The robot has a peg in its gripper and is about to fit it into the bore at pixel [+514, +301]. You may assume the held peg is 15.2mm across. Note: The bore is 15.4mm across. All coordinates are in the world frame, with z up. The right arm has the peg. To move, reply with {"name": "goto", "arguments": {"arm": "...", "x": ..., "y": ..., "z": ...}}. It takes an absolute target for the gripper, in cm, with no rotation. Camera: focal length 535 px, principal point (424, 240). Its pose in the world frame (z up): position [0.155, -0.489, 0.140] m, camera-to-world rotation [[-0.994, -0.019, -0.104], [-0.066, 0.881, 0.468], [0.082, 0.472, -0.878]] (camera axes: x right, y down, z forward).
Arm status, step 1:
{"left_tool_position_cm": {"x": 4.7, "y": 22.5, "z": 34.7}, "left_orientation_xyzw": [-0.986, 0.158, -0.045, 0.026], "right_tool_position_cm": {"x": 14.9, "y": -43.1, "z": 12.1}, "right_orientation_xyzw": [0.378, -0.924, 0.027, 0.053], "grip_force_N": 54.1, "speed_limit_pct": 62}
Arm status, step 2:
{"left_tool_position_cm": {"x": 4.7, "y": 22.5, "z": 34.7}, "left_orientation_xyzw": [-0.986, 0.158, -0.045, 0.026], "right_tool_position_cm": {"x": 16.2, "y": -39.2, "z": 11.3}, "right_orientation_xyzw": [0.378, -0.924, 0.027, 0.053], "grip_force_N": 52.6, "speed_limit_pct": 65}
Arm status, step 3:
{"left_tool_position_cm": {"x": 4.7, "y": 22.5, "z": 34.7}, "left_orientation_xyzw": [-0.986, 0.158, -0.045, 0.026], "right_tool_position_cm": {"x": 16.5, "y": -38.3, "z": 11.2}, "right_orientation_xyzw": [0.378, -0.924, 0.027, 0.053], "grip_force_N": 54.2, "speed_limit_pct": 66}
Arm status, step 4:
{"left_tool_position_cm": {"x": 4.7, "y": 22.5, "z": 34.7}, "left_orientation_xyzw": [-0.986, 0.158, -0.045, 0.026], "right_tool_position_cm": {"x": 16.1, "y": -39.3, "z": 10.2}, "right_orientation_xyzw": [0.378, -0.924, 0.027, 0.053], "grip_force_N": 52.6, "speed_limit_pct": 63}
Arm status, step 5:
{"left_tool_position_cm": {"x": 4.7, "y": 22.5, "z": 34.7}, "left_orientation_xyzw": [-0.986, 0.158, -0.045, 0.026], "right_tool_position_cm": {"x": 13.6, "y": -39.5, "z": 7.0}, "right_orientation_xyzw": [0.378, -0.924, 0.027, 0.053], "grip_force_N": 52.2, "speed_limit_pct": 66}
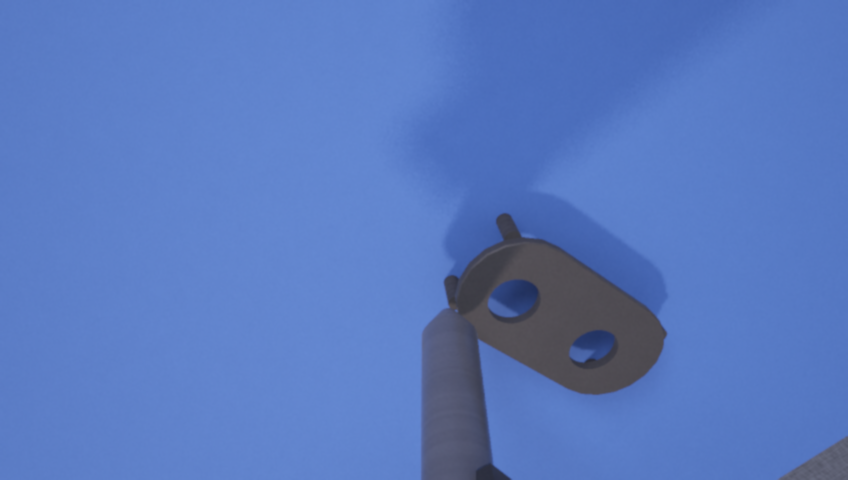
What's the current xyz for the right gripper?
{"x": 13.6, "y": -39.5, "z": 7.0}

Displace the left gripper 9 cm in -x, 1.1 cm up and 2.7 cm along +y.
{"name": "goto", "arguments": {"arm": "left", "x": -4.3, "y": 25.2, "z": 35.8}}

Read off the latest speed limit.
66%

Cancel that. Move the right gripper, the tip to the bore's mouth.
{"name": "goto", "arguments": {"arm": "right", "x": 11.7, "y": -39.8, "z": 6.8}}
